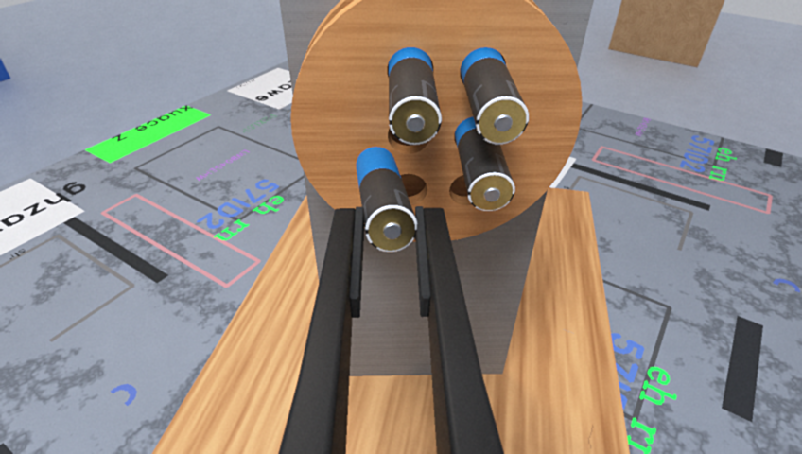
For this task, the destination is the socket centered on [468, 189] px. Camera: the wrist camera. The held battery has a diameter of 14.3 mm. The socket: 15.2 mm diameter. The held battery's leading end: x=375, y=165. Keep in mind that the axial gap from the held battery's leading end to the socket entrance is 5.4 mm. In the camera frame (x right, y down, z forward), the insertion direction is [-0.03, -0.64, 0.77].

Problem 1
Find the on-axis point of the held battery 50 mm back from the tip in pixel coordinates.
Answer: x=391, y=230

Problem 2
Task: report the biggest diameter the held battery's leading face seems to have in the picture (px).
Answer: 40 px

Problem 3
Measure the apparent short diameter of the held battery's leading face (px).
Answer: 37 px

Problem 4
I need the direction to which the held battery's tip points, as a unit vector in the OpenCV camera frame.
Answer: [-0.14, -0.46, 0.87]

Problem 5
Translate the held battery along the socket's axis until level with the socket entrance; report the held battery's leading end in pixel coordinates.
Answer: x=375, y=157

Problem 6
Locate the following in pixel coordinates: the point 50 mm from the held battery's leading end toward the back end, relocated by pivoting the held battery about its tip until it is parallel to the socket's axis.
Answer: x=372, y=261

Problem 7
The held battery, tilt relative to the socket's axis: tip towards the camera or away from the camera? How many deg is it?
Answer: Away, 11 deg

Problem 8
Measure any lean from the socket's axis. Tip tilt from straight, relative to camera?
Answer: 11° away from the camera.

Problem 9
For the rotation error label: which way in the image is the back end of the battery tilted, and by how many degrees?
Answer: Right, 8°

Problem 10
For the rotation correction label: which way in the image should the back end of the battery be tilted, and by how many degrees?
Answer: Left, 8°

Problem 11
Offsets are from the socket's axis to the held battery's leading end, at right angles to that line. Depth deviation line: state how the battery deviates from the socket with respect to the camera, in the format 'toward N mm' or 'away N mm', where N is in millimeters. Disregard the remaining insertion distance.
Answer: toward 19.1 mm

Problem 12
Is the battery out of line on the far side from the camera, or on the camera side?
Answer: On the camera side, 19.1 mm.

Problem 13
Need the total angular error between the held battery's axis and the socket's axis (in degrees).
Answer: 14 deg
